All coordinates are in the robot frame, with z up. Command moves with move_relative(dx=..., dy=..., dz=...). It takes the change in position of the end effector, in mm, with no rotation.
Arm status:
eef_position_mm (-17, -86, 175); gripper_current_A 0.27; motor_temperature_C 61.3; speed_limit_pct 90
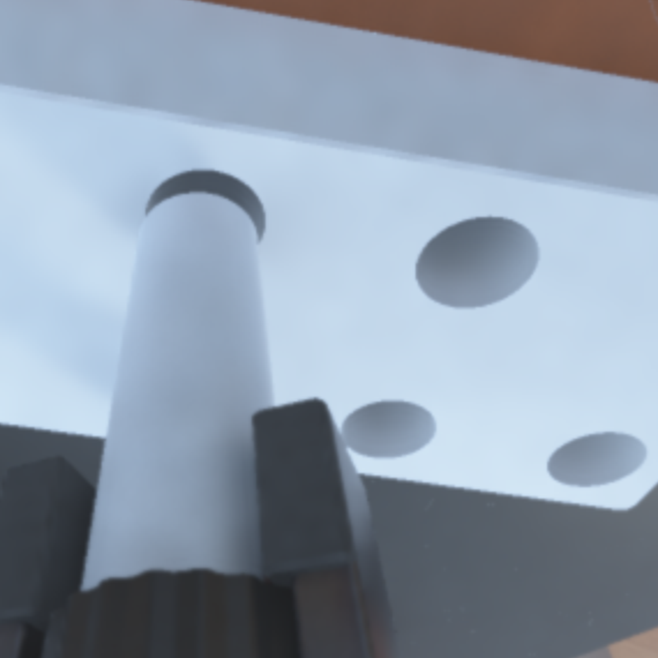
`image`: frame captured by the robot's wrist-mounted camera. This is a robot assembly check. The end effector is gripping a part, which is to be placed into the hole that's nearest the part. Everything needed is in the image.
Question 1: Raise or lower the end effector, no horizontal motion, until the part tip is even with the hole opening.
move_relative(dx=0, dy=0, dz=-2)
